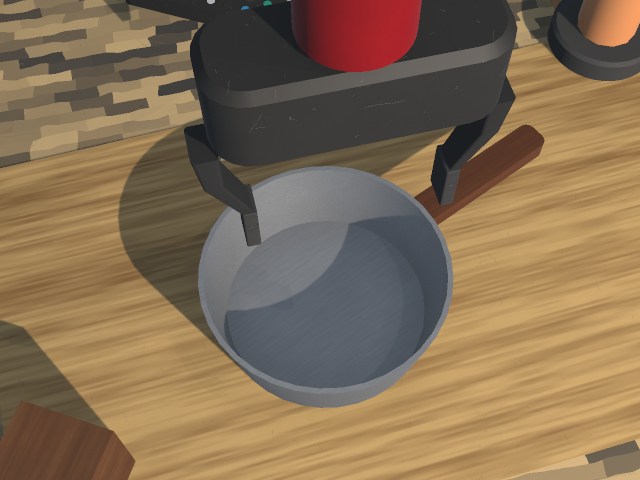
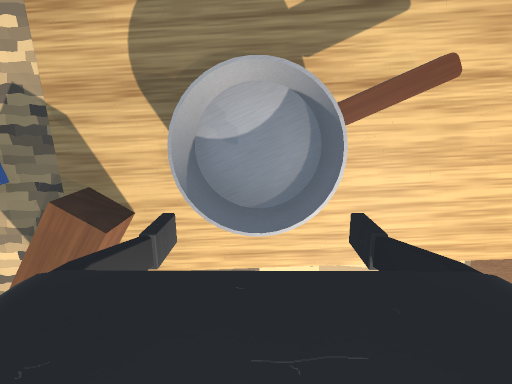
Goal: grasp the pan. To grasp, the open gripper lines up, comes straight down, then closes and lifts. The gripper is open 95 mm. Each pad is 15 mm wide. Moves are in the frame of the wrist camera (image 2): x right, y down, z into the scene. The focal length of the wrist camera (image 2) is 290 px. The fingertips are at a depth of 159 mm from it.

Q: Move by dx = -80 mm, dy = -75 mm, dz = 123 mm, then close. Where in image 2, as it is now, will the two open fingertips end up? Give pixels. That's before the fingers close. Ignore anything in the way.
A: [128, 135] and [225, 135]

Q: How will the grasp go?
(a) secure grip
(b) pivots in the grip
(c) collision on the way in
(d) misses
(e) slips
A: b

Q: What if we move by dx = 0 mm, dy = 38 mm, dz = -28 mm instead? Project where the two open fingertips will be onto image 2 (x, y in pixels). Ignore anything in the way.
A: [159, 319] and [370, 321]

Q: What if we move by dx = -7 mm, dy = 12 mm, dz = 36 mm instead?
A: [181, 238] and [321, 238]
